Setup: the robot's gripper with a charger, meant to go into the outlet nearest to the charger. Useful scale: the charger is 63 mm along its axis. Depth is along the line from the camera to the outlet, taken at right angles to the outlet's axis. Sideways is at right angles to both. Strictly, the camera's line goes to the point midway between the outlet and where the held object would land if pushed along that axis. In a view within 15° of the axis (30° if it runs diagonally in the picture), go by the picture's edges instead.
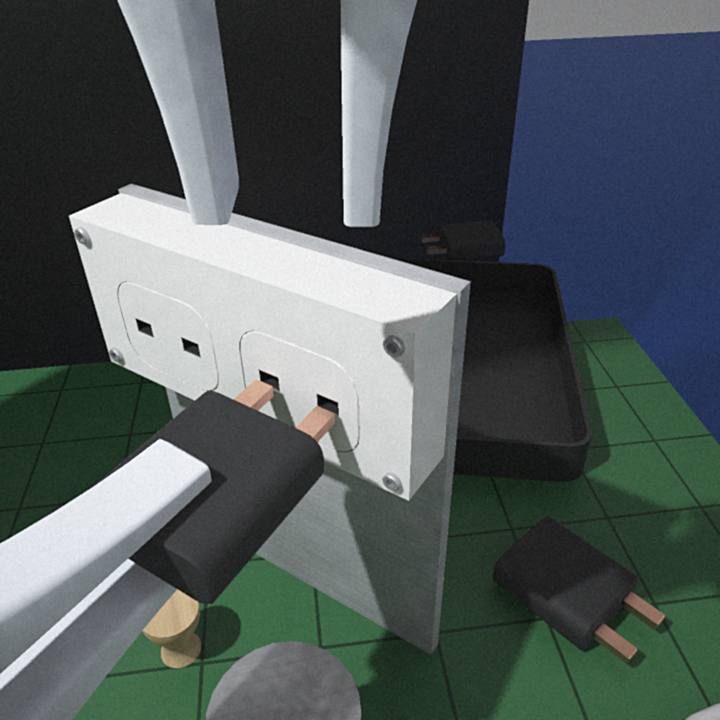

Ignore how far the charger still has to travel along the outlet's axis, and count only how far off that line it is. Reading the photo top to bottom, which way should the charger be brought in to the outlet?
Toward the top

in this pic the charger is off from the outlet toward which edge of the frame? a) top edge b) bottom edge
b

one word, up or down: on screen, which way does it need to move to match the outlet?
up

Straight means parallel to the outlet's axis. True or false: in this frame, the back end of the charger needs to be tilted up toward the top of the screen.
True

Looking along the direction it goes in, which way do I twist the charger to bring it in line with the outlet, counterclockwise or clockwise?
Twist it 4° counterclockwise.

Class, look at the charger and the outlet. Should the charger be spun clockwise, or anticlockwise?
anticlockwise

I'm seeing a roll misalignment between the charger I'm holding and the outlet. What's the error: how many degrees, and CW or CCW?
4° CW
